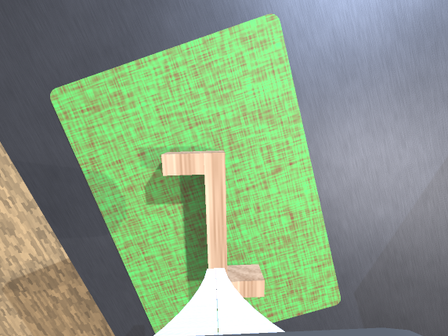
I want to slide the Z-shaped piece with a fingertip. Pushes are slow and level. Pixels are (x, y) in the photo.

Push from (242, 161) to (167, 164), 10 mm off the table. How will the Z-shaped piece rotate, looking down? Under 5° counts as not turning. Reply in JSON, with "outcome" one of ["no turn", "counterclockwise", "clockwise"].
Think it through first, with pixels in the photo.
In the photo, it goes mostly left.
The center of mass is at (216, 225).
The push's line passes above the center of mass.
Pushing left, above the center of mass, turns it counterclockwise.
Answer: {"outcome": "counterclockwise"}
